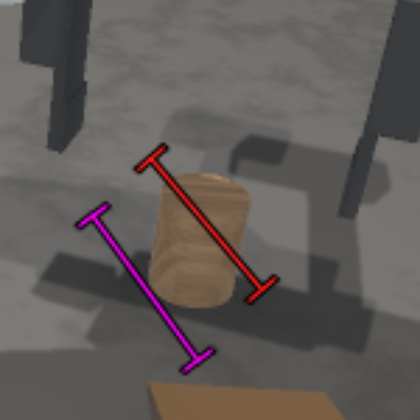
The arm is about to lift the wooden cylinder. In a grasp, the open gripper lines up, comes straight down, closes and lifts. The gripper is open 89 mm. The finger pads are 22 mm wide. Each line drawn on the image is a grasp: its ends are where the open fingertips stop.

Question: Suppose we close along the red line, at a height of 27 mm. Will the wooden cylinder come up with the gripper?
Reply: Yes
